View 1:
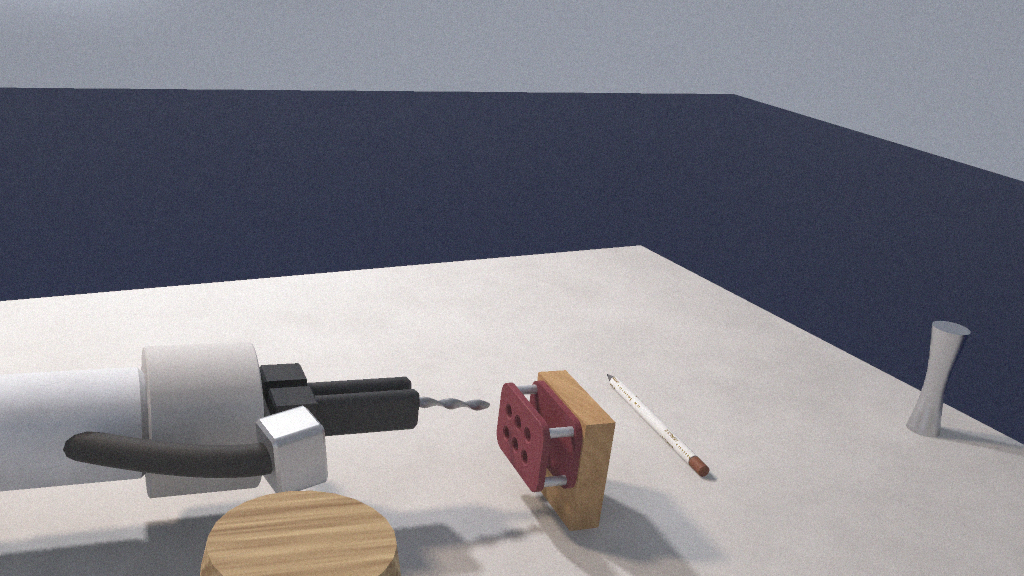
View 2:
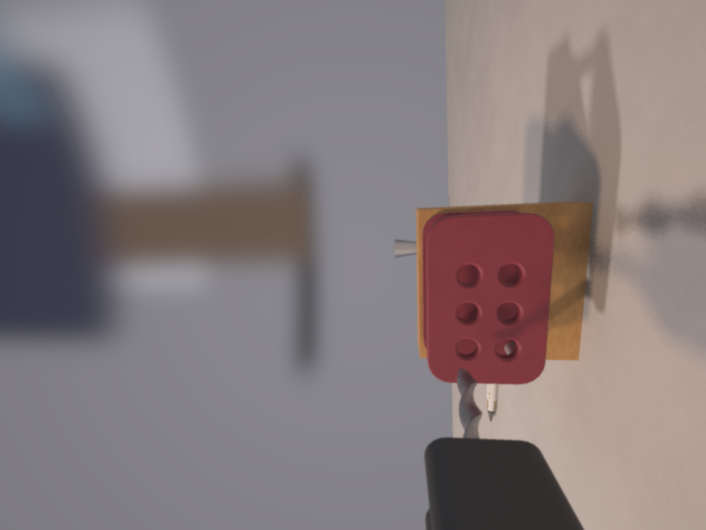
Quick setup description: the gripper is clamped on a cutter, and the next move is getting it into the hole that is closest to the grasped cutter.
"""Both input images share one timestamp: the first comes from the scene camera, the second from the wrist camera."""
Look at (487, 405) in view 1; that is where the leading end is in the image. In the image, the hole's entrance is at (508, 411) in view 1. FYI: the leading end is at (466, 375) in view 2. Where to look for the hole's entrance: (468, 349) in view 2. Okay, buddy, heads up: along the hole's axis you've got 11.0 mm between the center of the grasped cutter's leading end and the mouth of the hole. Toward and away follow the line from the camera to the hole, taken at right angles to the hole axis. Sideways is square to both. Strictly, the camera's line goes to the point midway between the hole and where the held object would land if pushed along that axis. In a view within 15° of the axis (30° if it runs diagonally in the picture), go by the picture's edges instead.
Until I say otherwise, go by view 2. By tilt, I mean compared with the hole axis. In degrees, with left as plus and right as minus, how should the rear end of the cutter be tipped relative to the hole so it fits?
-7.0°
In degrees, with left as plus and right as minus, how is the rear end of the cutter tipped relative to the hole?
+7.0°
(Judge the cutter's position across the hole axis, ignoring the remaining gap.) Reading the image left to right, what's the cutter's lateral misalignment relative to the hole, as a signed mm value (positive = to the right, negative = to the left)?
-3.7 mm
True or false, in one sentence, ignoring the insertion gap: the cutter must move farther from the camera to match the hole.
False, it must not move farther from the camera.
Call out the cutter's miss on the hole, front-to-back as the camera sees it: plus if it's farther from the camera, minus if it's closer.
+2.4 mm
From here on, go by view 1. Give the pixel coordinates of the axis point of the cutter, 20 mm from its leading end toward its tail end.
(452, 403)
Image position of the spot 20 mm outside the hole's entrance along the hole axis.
(473, 414)
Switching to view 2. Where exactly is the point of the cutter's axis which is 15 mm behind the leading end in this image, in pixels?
(469, 403)
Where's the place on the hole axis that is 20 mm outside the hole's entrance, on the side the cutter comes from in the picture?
(482, 380)
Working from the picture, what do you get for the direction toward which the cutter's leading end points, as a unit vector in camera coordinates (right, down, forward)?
[0.26, -0.20, 0.94]
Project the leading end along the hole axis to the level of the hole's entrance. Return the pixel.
(460, 358)
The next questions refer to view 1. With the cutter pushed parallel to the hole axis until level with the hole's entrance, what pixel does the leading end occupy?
(506, 404)
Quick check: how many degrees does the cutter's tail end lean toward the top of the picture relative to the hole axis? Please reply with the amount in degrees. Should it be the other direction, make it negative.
6.5
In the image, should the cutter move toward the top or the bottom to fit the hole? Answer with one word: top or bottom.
bottom
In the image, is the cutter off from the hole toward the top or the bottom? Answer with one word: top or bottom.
top
